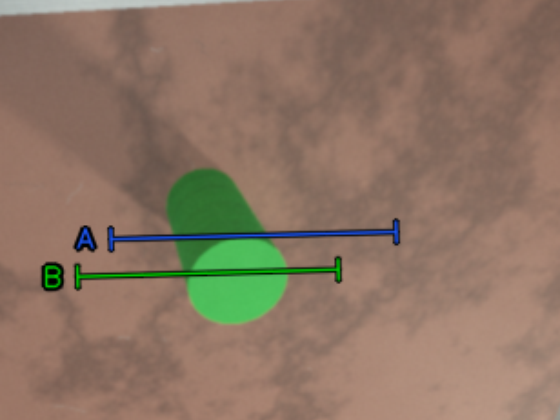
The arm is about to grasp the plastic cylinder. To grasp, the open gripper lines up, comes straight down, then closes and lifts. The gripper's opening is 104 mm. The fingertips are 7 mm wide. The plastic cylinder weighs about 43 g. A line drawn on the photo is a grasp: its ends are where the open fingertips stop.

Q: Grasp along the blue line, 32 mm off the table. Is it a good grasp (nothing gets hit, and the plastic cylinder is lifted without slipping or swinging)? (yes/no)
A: yes
